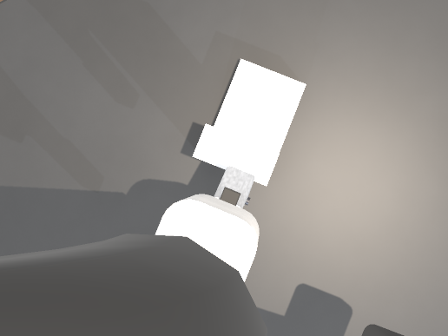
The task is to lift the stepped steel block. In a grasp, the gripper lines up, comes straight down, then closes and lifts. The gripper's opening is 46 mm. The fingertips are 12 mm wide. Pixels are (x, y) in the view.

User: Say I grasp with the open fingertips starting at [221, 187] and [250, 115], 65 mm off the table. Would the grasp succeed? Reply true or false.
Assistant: true
